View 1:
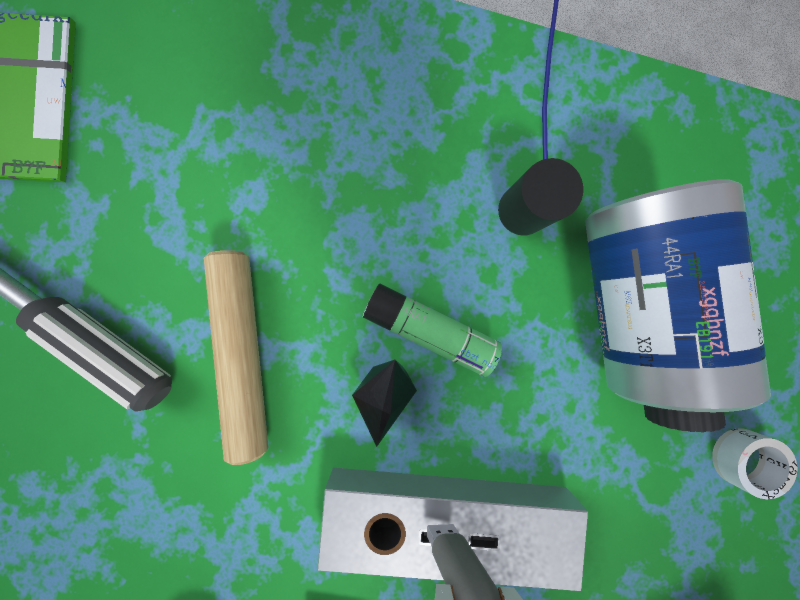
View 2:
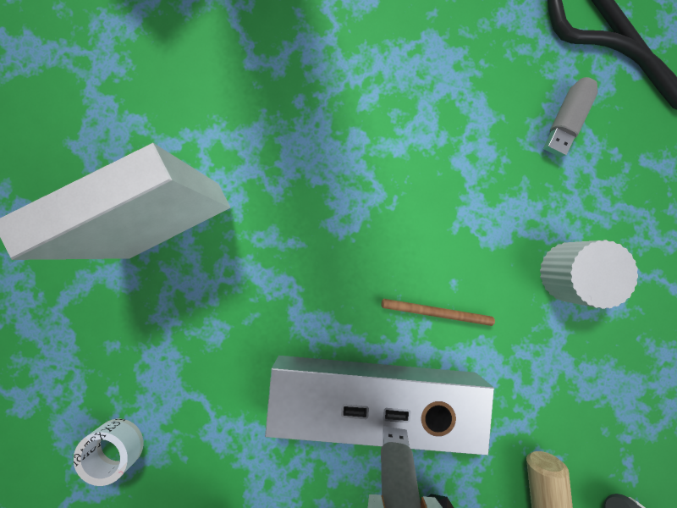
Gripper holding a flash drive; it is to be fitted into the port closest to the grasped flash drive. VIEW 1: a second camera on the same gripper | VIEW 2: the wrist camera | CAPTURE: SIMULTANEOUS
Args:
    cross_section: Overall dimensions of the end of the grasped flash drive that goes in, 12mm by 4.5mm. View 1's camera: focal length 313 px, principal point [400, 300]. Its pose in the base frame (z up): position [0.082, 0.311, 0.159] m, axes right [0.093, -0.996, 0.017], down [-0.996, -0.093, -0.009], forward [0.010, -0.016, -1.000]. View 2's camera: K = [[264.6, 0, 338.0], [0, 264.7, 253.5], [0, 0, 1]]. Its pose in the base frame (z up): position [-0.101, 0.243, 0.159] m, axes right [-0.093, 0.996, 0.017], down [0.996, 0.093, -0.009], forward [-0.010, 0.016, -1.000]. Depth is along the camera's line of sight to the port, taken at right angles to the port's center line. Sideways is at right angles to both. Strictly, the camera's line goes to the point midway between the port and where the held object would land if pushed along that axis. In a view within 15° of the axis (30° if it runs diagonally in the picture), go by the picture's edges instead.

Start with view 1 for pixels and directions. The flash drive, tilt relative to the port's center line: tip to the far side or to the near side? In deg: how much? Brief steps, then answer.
Tip at [440, 530]
30 mm back along its center line: [466, 579]
If it were straight, that would be at [453, 594]
The difference has a component of 10.4 px to the near side
At about 2.95 px/mm, that's 10.4 / 2.95 = 3.5 mm
Its rear end leans asin(3.5 / 30) = 7° that way, so its tip points to the far side
So: far side, 7 degrees

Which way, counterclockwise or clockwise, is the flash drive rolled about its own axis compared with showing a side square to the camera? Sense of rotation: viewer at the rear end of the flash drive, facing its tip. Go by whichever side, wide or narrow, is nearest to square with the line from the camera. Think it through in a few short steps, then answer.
Across its tip, its midline runs from [426, 530] to [453, 529]
Square to the camera, that would run from [428, 538] to [451, 521]
So it's rolled about 32° clockwise
So: clockwise

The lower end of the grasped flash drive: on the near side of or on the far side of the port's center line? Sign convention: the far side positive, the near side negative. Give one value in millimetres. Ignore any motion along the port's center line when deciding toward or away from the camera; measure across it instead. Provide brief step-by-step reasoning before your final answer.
View 1: tip at [440, 530], port at [434, 538]
View 2: tip at [394, 431], port at [396, 415]
Let g be the gap along the axis, d the offset away from view 1's camera, and s the offset to the right in view 1
s ≈ 3.1 mm
In view 1 it looks -2.4 mm out along the axis: 0.61 g + 0.8 d - 0.01 s = -2.4
In view 2 it looks 6.1 mm out along the axis: 0.54 g - 0.82 d - 0.16 s = 6.1
Solving: g = 3.6 mm, d = -5.7 mm
So: -5.7

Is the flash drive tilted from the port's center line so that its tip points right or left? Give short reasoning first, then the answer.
Tip at [440, 530]
30 mm back along its center line: [466, 579]
If it were straight, that would be at [453, 594]
The difference has a component of 15.8 px right
At about 2.94 px/mm, that's 15.8 / 2.94 = 5.4 mm
Its rear end leans asin(5.4 / 30) = 10° that way, so its tip points left
So: left

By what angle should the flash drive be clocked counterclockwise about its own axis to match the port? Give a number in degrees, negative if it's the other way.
-2

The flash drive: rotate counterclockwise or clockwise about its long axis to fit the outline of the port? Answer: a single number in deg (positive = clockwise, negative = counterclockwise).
2
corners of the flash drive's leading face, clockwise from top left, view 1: [427, 524], [453, 523], [453, 535], [426, 536]
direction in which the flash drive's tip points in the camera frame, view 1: [-0.17, 0.16, 0.97]
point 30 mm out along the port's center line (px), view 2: [414, 458]
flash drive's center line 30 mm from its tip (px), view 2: [399, 490]
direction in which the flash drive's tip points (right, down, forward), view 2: [0.14, -0.14, 0.98]
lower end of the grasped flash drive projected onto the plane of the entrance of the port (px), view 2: [393, 426]
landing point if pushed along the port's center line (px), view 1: [439, 524]

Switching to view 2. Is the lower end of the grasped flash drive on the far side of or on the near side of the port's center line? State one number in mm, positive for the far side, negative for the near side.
5.0

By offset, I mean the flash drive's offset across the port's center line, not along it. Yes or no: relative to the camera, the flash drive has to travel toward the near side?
Yes
